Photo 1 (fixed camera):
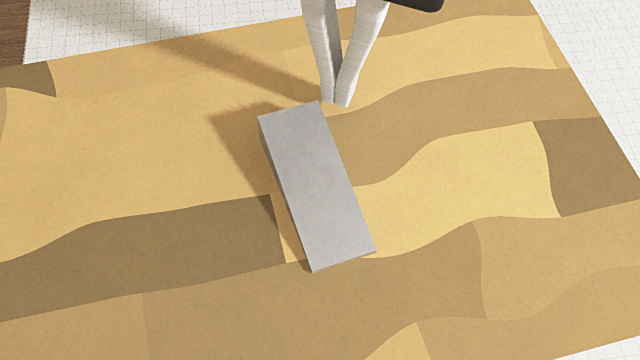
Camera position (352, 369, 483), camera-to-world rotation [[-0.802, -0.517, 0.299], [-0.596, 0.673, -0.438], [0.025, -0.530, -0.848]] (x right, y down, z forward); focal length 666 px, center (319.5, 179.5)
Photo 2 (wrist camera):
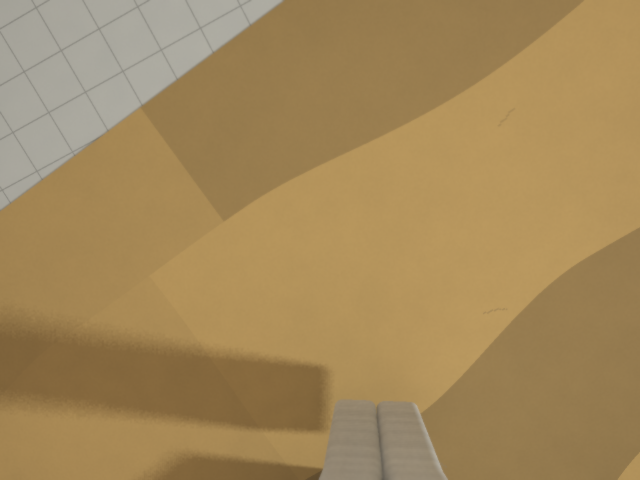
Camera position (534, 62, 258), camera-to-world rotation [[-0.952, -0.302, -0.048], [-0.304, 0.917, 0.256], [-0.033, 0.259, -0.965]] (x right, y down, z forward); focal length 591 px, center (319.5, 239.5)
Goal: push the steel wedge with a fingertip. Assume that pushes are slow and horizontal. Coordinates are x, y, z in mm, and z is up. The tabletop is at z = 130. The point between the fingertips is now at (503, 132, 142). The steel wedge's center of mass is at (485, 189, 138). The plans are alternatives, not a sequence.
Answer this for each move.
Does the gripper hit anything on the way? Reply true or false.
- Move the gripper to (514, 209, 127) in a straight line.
true
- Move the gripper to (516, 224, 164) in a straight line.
true
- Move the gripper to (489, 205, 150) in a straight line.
true
